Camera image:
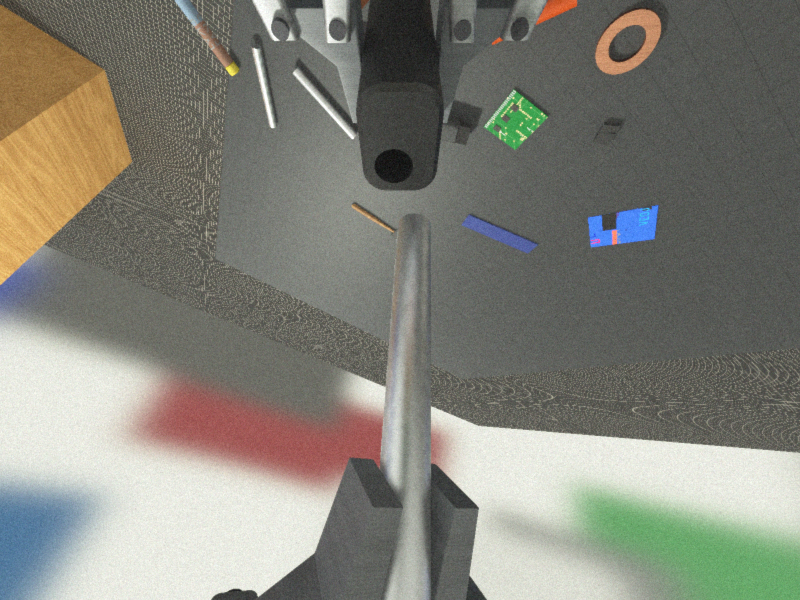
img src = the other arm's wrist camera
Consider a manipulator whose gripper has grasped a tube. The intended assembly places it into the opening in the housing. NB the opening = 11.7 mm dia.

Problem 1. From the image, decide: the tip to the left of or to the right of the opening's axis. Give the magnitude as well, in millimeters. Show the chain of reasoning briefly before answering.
Tip at (414, 225), opening at (393, 167)
Gap along the axis ≈ 10.6 mm
Pushed straight in, it lands at (413, 202)
Its miss has a component of 19.4 px to the right
Scale that way ≈ 3.11 px/mm
Offset = 19.4 / 3.11 = 6.2 mm
Final answer: right, 6.2 mm

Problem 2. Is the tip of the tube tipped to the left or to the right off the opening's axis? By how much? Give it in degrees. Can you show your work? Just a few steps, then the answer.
Tip at (414, 225)
50 mm back along its center line: (408, 379)
If it were straight, that would be at (419, 380)
The difference has a component of 10.7 px to the left
At about 4.14 px/mm, that's 10.7 / 4.14 = 2.6 mm
Its rear end leans asin(2.6 / 50) = 3° that way, so its tip points to the right
Final answer: right, 3°

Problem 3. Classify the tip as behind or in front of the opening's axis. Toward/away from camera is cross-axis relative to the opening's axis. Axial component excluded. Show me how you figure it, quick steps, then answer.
Tip at (414, 225), opening at (393, 167)
Gap along the axis ≈ 10.6 mm
Pushed straight in, it lands at (413, 202)
Its miss has a component of 35.6 px away from the viewer
Scale that way ≈ 2.56 px/mm
Offset = 35.6 / 2.56 = 13.9 mm
Final answer: behind

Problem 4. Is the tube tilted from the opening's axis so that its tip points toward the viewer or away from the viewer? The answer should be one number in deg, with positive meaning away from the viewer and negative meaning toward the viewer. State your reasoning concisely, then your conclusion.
If it were straight, the tube would be seen about 47° from end-on
It's seen about 46° from end-on
Its rear end leans 47 - 46 = 1° toward the viewer, so its tip points away from the viewer
Final answer: 1
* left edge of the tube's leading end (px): (397, 225)
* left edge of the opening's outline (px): (374, 167)
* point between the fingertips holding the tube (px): (410, 481)
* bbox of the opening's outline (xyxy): [374, 149, 413, 182]
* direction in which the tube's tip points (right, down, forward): [0.05, -0.87, 0.50]
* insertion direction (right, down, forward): [0.00, -0.87, 0.49]
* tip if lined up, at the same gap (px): (393, 191)
